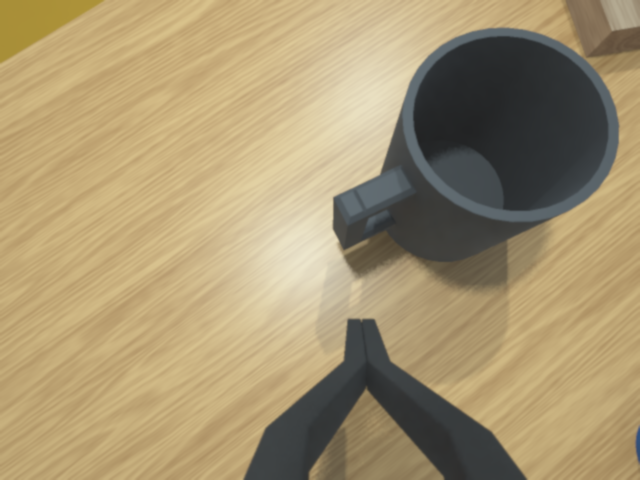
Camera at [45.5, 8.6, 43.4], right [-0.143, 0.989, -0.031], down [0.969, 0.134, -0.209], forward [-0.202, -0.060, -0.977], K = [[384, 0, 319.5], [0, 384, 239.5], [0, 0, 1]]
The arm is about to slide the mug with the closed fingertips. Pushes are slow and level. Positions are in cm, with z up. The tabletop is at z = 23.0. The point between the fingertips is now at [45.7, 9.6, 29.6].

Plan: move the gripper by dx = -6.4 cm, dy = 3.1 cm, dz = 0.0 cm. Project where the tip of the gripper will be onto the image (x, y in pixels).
[463, 171]

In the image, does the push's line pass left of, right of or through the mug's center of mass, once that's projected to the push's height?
Through it

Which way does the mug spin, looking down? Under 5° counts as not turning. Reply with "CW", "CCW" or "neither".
neither

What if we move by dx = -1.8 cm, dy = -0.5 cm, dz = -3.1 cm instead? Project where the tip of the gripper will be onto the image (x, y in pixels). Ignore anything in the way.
[349, 287]

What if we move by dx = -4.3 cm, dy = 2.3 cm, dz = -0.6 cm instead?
[432, 226]

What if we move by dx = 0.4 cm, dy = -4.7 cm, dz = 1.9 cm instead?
[208, 323]

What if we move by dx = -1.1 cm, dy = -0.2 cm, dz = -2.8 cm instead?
[355, 302]
